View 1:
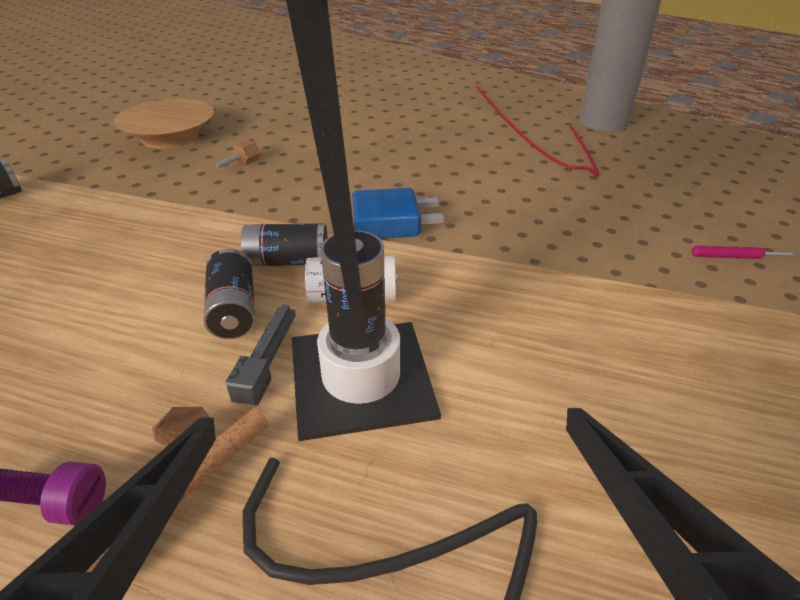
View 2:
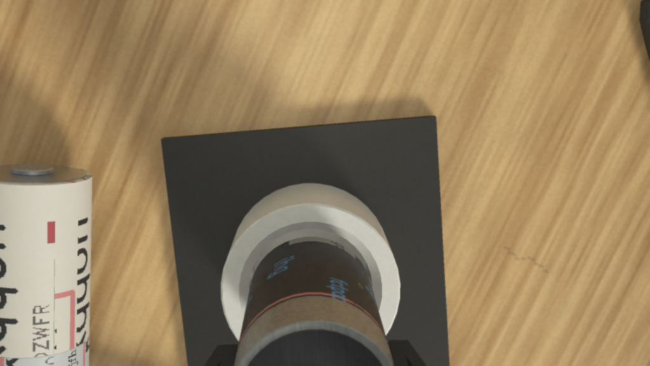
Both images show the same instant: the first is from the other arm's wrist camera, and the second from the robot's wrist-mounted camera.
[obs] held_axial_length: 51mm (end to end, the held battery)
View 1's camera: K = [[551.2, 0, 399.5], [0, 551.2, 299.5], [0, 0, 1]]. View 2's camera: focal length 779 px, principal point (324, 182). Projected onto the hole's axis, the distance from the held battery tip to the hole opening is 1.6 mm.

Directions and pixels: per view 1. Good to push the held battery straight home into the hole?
Yes. It's lined up and straight, so guide it straight in.
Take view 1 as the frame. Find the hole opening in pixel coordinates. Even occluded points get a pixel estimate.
(358, 338)
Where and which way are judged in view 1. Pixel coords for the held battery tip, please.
(358, 335)
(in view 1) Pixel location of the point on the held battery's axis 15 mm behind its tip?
(356, 311)
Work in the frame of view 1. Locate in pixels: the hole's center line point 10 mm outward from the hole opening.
(357, 322)
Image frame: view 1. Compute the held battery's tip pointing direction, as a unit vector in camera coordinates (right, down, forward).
[0.00, 0.77, 0.64]
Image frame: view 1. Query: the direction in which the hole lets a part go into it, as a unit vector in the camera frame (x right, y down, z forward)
[0.00, 0.77, 0.64]
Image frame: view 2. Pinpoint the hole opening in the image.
(310, 291)
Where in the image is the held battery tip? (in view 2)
(310, 295)
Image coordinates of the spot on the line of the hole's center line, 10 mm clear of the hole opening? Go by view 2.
(311, 307)
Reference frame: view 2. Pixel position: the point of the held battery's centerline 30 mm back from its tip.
(312, 351)
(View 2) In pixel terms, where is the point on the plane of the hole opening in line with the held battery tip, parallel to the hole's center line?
(310, 293)
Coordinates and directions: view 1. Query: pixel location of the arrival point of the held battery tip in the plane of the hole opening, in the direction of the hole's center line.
(358, 338)
